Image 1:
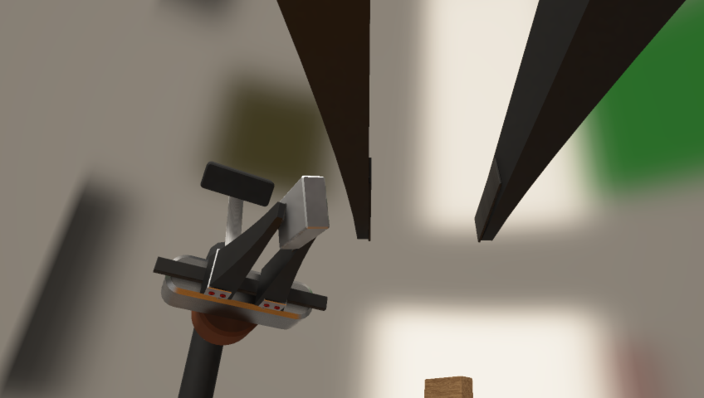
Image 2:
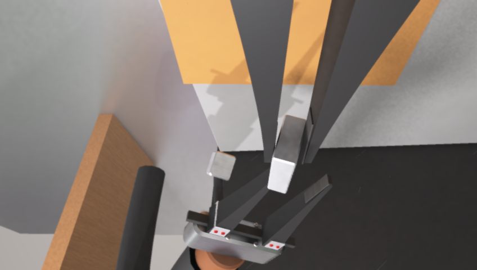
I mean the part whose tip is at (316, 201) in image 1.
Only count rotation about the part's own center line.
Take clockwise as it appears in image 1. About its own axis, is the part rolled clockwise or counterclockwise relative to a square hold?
Counterclockwise
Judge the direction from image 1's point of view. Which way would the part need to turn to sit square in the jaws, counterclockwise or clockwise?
Clockwise
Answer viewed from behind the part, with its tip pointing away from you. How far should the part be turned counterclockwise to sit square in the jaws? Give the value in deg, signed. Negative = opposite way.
16.4
